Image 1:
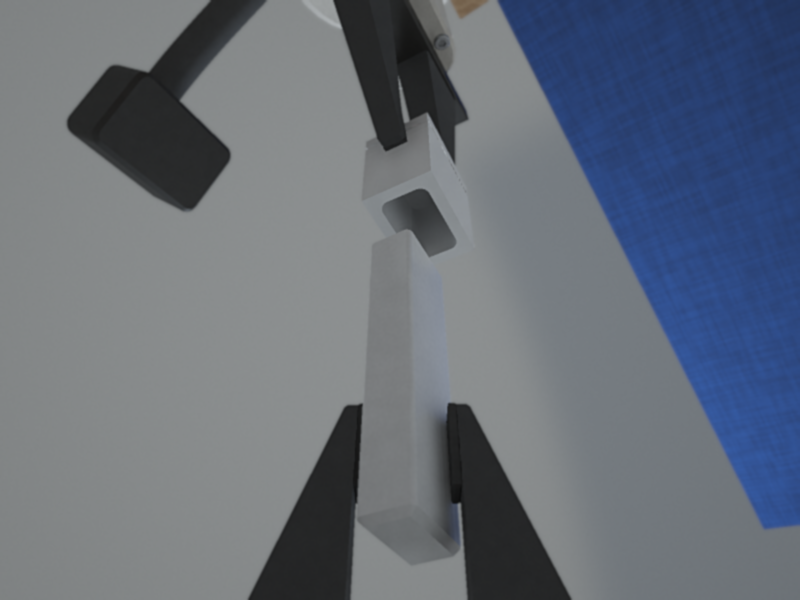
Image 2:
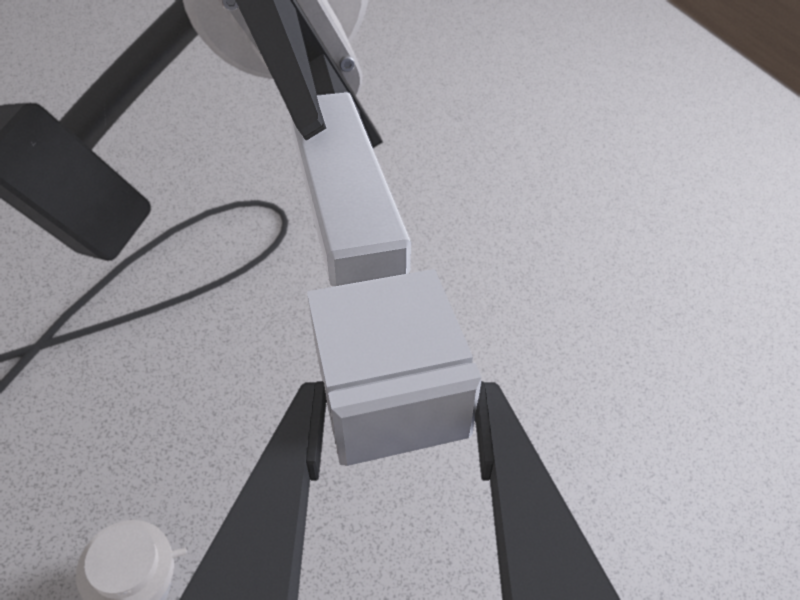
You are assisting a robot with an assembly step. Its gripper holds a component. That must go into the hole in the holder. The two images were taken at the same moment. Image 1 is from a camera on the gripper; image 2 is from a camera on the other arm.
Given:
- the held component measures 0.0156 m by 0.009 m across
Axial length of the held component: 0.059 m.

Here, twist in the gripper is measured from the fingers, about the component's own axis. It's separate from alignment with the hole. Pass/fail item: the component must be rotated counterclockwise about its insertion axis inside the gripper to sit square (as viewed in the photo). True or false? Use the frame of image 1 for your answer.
False

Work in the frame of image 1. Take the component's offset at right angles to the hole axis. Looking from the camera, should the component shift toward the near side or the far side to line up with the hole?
Near side

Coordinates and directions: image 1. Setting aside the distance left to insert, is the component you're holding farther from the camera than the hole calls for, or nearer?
Farther

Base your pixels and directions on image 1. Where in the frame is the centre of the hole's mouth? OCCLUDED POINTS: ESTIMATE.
(420, 226)

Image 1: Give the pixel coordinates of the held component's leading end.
(407, 259)

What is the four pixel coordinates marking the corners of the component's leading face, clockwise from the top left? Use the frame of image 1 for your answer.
(377, 243), (407, 230), (436, 275), (407, 286)

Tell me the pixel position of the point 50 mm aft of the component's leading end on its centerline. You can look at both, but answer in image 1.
(410, 481)

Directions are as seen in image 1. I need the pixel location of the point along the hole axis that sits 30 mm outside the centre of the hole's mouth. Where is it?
(423, 330)

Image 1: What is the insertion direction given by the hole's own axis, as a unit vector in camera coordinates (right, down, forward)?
[0.00, -0.69, 0.72]

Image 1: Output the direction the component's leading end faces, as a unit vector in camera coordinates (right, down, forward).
[0.00, -0.69, 0.72]

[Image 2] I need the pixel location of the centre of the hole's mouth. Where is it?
(373, 311)

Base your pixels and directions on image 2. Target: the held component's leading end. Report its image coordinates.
(371, 267)

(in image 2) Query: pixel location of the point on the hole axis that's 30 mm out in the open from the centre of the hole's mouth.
(342, 211)

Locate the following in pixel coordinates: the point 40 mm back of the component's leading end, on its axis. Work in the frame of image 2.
(333, 151)

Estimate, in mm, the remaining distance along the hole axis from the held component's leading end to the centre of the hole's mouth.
7.5 mm

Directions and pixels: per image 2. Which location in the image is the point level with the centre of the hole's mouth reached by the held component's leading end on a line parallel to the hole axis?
(380, 295)

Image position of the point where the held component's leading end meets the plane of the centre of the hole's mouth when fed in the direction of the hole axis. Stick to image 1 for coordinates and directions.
(407, 237)
